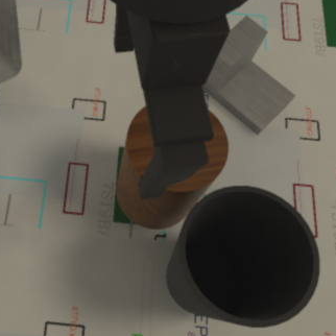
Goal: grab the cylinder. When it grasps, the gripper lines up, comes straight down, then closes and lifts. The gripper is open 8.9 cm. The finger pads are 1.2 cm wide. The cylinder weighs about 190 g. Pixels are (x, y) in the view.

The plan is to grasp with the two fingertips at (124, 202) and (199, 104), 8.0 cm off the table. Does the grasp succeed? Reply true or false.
true
